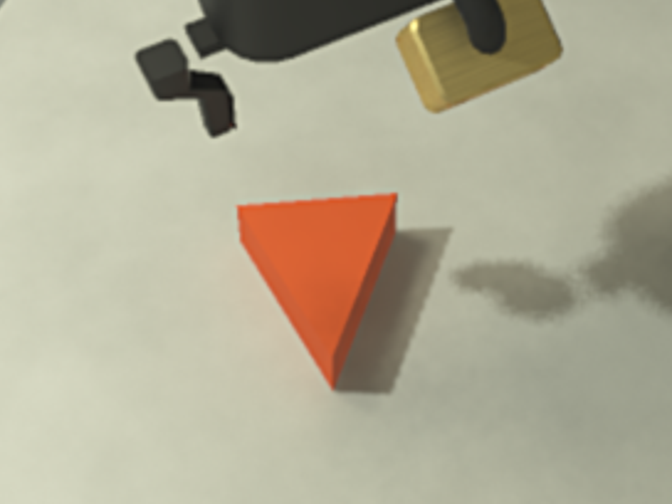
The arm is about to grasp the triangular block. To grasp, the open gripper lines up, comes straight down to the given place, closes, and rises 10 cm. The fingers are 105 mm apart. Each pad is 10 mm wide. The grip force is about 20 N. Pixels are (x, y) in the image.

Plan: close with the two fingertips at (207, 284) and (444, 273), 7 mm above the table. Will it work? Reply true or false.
true
